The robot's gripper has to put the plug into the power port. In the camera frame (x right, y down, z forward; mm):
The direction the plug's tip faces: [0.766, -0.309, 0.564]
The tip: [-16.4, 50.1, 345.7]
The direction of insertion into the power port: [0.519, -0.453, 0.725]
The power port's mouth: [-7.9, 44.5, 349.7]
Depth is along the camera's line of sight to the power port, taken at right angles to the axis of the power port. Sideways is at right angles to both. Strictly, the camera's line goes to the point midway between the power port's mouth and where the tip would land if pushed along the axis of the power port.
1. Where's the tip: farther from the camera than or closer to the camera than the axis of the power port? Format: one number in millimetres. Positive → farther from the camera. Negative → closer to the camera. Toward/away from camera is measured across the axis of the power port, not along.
4.4

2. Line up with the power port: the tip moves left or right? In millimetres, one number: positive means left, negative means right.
-1.9

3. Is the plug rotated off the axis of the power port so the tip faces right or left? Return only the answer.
Right
